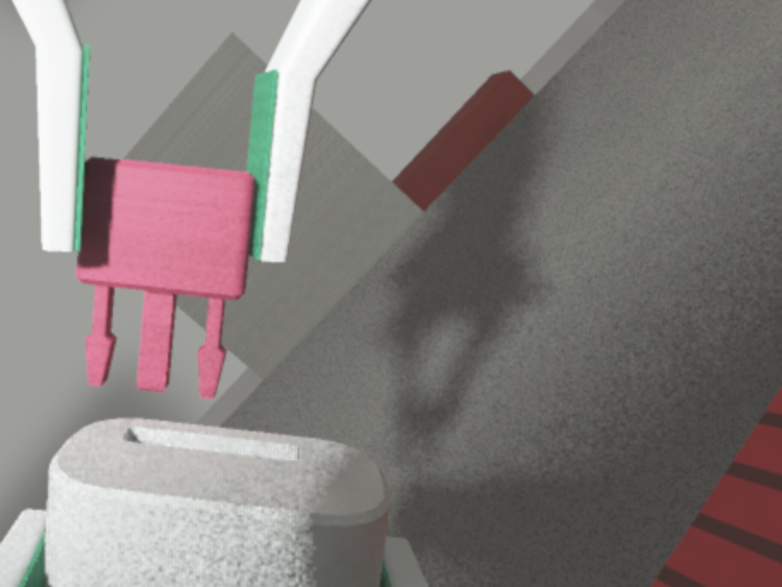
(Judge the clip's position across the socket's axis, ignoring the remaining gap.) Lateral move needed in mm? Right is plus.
9.5 mm
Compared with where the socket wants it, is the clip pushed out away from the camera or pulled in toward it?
Pushed out
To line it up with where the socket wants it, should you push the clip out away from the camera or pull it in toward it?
Pull in
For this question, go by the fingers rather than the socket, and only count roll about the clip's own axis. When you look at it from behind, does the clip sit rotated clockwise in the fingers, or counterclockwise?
clockwise
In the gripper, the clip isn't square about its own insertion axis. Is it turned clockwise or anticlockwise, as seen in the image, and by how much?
clockwise, 18°
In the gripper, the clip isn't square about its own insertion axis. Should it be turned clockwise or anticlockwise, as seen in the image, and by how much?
anticlockwise, 18°
